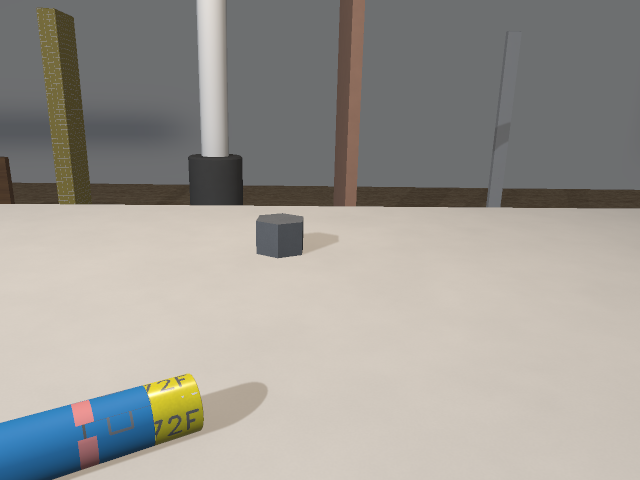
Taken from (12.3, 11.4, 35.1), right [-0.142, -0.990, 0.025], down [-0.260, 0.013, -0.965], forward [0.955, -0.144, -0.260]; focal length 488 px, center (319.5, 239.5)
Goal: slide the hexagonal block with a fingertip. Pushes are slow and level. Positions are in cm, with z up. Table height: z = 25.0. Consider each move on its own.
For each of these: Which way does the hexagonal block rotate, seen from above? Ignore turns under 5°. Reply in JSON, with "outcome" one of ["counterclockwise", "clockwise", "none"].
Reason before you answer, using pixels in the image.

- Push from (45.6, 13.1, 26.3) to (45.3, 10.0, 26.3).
Center of mass: (280, 234)
Path: (225, 237) to (270, 238)
Looking along the push, its line passes 1.3 cm right of the center of mass.
Pushing on the right turns it counterclockwise.
Answer: {"outcome": "counterclockwise"}

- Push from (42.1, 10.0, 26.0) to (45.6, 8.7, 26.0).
Center of mass: (280, 234)
Path: (271, 255) to (287, 240)
Looking along the push, its line passes 0.8 cm right of the center of mass.
Pushing on the right turns it counterclockwise.
Answer: {"outcome": "counterclockwise"}
